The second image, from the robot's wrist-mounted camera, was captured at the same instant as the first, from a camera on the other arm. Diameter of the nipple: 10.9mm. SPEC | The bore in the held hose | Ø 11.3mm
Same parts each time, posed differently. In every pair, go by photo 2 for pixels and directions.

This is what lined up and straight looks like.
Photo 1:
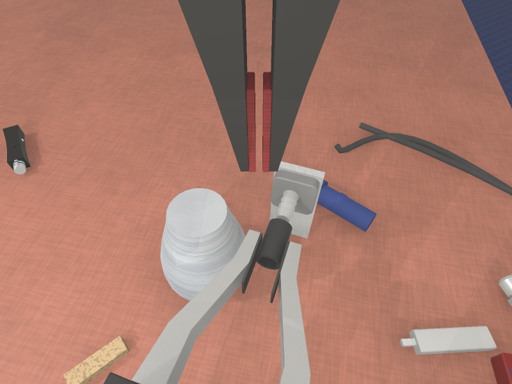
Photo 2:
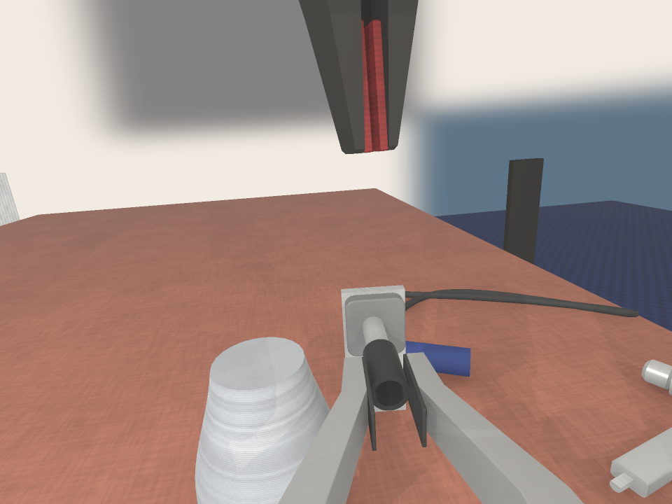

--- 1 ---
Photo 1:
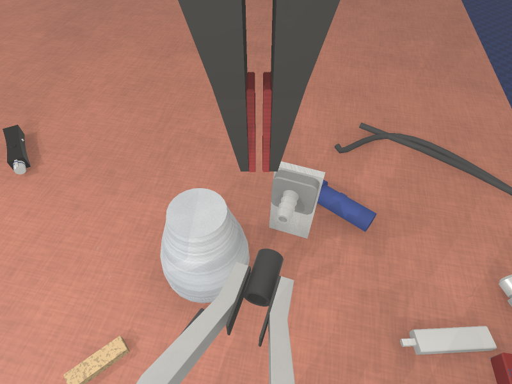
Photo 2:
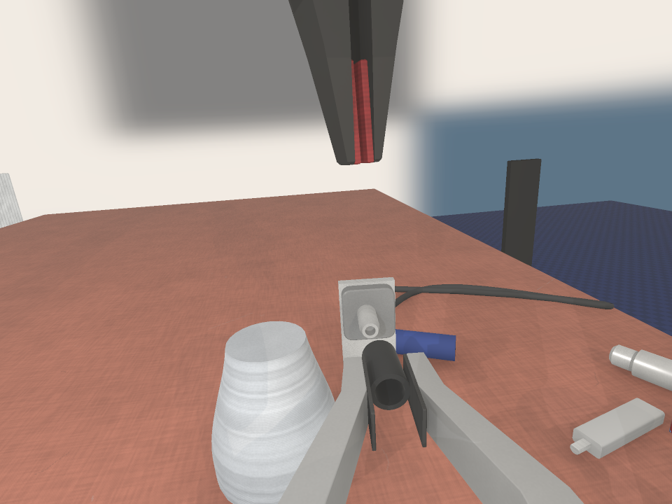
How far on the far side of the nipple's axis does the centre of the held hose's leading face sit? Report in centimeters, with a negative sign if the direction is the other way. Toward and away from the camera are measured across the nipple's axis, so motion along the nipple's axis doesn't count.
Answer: -0.4
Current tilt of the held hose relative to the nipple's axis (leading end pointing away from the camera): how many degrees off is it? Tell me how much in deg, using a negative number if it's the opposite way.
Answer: +2.3
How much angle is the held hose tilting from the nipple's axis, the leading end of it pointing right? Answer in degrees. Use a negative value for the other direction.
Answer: -1.7
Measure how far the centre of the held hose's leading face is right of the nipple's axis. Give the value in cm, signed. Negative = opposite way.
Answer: +0.1
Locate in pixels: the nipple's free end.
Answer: (370, 330)

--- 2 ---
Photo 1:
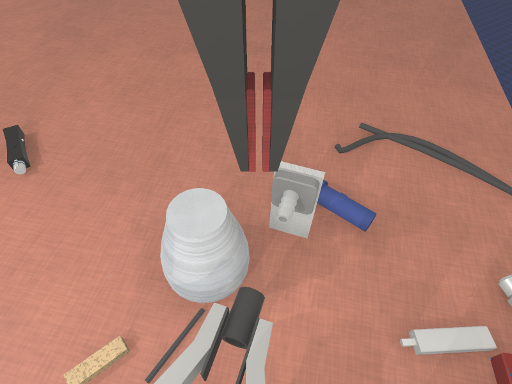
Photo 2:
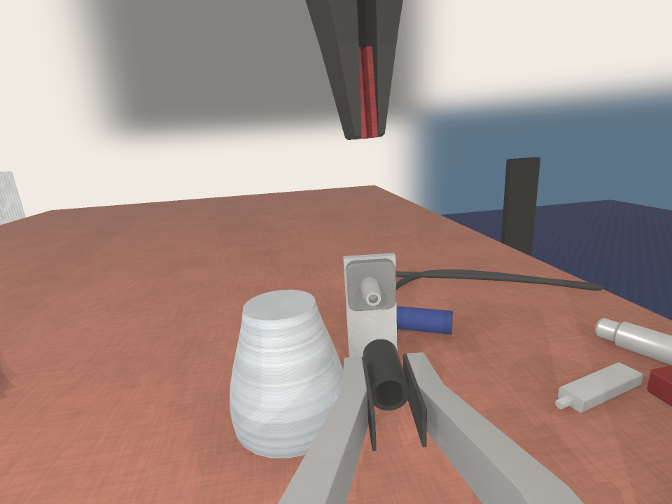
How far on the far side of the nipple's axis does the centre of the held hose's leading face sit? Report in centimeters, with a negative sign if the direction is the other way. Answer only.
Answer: +0.3
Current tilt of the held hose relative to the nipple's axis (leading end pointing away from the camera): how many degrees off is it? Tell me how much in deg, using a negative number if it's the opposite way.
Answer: 0.0
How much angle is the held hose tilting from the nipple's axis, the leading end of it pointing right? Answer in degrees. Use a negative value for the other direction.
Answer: +0.1
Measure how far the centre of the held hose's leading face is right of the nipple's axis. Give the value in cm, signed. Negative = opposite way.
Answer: -0.4
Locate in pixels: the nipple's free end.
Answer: (373, 298)
